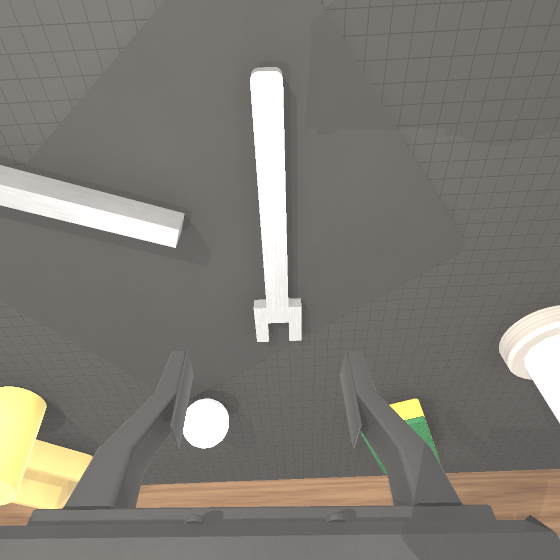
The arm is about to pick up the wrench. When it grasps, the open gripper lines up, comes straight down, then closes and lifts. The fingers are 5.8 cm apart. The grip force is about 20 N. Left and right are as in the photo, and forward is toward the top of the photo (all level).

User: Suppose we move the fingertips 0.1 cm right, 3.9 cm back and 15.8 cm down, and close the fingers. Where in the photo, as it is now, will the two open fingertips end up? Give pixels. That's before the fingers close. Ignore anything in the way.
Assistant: (233, 230) and (309, 231)

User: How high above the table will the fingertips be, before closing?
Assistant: 0.7 cm

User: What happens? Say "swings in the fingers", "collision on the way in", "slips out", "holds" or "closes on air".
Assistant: holds
